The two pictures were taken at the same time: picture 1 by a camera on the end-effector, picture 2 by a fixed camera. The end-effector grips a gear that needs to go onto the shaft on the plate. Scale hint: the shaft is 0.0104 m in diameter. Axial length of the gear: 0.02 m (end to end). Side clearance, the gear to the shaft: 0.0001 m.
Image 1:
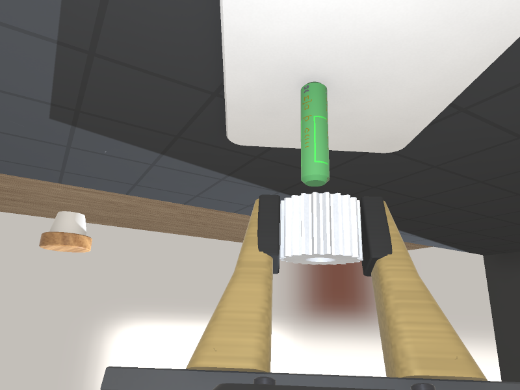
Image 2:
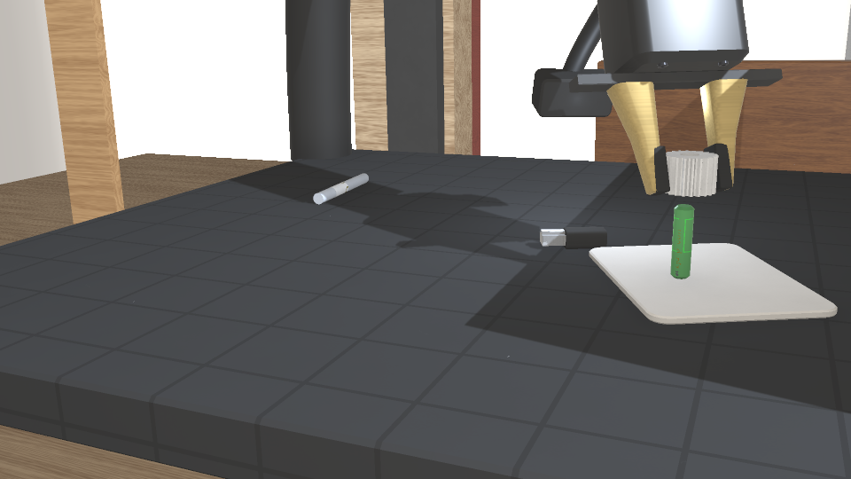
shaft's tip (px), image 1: [315, 183]
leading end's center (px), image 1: [319, 203]
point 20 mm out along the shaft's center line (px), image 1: [316, 237]
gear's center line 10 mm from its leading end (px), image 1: [319, 231]
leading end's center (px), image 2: [687, 191]
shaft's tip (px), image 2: [684, 205]
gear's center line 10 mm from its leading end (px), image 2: [688, 172]
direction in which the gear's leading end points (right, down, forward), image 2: [0.02, 0.97, 0.25]
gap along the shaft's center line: 7.7 mm
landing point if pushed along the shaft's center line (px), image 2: [686, 205]
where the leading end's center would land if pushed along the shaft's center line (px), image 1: [319, 183]

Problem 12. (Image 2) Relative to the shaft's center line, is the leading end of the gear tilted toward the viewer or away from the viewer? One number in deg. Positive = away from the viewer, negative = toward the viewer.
0
